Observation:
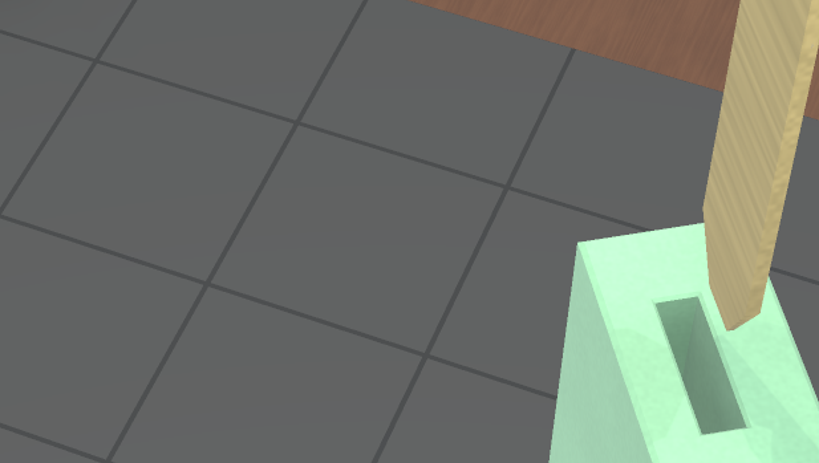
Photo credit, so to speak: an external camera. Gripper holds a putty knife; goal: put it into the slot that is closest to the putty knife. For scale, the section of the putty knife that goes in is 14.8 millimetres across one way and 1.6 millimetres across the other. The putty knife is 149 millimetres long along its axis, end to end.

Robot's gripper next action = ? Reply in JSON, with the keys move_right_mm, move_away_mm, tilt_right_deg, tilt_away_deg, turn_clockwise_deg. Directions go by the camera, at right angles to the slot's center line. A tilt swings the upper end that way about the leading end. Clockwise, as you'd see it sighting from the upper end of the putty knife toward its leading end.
{"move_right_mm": -1.0, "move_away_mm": -0.7, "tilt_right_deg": 0, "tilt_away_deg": -1, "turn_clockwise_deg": 0}
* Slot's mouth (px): (700, 361)
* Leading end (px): (721, 307)
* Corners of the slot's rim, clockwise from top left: (655, 300), (698, 294), (747, 425), (702, 432)
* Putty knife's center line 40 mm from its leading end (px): (774, 43)
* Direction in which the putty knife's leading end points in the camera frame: [0.01, 0.62, 0.78]
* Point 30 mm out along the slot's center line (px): (736, 182)
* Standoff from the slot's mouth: 9 mm
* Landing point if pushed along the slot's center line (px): (710, 358)
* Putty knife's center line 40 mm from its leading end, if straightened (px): (775, 46)
